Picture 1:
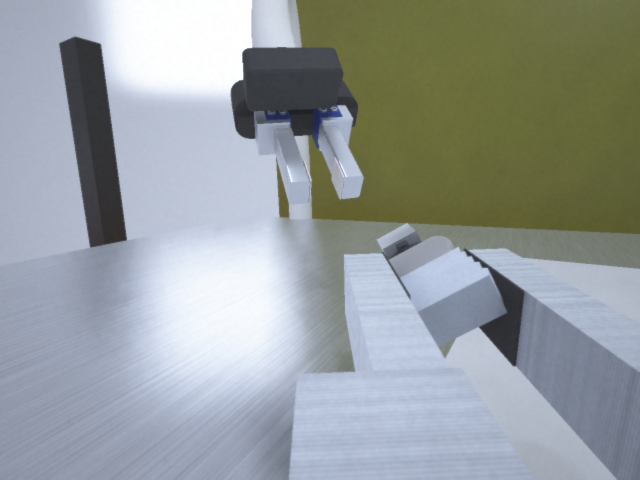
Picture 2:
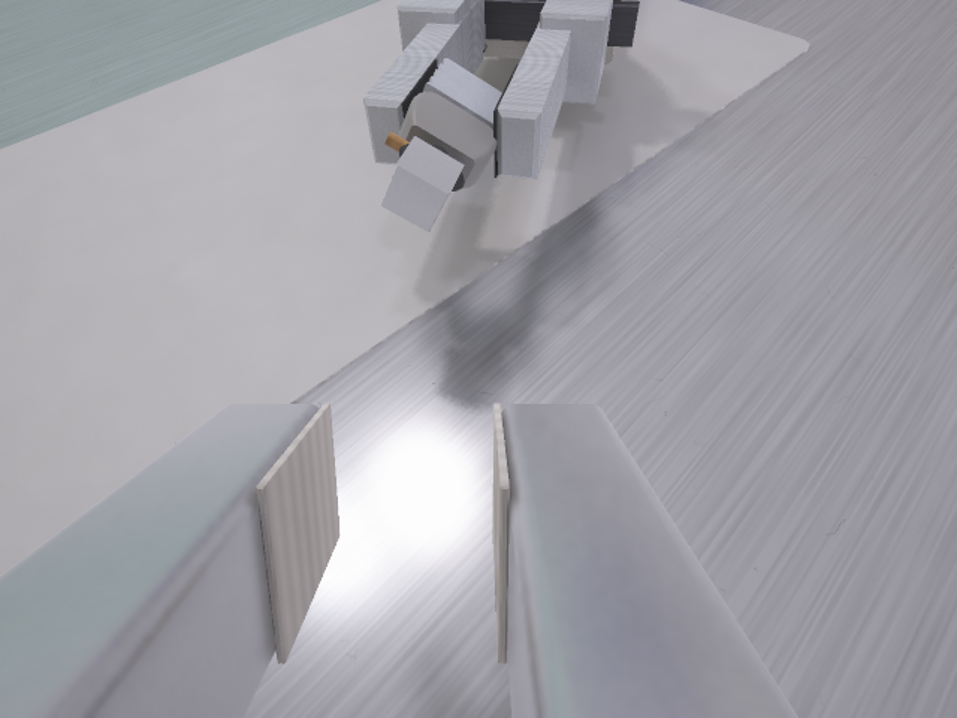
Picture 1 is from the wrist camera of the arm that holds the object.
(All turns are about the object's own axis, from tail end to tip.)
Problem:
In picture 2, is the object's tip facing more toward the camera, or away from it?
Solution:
Toward

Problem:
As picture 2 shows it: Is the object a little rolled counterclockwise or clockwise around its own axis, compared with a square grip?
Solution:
Clockwise
